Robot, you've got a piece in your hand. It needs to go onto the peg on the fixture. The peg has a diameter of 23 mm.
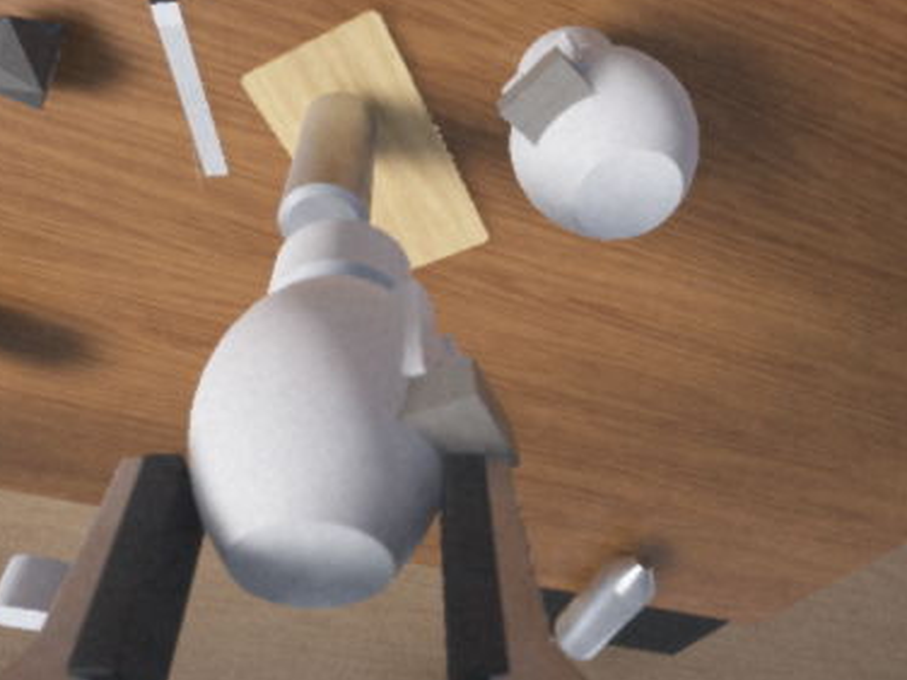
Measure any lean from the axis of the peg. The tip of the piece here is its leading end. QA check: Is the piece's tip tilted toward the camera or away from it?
The tip is tilted 3° away from the camera.
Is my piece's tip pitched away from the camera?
Yes.
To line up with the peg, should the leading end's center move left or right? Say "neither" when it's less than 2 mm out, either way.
left
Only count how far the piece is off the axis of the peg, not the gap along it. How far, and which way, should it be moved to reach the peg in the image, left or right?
6.3 mm left
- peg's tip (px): (323, 228)
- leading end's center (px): (344, 275)
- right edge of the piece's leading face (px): (410, 284)
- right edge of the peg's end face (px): (361, 233)
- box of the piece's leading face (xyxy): [276, 218, 411, 326]
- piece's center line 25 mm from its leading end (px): (335, 353)
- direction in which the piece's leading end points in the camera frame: [0.00, -0.60, 0.80]
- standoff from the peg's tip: 18.2 mm
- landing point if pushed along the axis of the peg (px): (349, 228)
